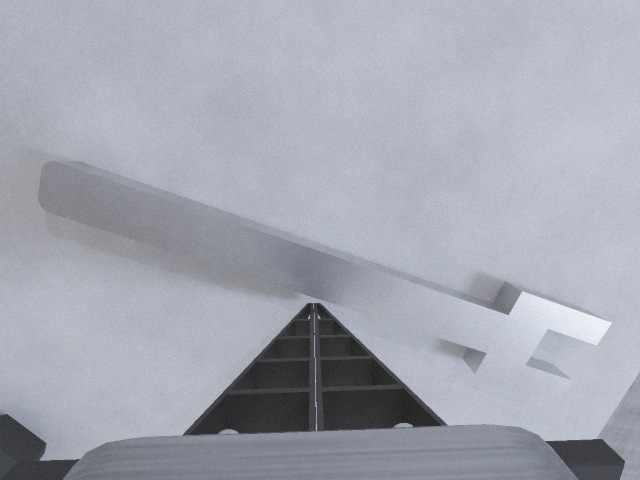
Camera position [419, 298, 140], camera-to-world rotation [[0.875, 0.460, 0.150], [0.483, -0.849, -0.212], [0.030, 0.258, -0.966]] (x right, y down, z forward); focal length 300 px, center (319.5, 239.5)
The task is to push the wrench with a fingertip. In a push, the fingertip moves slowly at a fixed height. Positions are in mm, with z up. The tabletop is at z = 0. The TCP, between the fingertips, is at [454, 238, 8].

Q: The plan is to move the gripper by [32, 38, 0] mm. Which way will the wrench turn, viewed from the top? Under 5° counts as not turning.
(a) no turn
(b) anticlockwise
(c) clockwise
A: a

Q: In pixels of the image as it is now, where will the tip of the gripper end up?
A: [411, 272]

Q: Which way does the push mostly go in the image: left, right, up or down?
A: right

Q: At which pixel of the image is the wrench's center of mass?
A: [364, 285]

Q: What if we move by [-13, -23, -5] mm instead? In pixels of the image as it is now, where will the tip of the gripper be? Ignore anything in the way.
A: [270, 329]

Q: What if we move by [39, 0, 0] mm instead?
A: [381, 340]

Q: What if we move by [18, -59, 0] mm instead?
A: [291, 410]

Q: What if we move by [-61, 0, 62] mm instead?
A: [107, 322]
